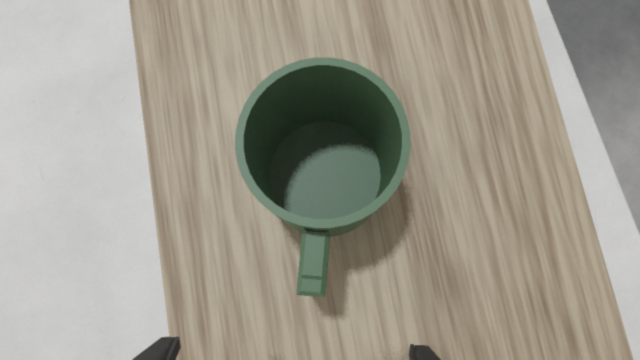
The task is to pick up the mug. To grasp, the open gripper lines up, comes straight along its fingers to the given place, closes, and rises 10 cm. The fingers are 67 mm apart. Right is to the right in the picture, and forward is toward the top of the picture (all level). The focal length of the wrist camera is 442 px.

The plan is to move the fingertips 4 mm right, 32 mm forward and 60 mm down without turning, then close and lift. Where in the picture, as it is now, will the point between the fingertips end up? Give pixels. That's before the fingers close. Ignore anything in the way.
(313, 240)

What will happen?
It's held firmly, and lifts cleanly.

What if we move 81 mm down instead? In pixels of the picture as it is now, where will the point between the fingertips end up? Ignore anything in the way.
(307, 311)

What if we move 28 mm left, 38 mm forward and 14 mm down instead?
(216, 220)
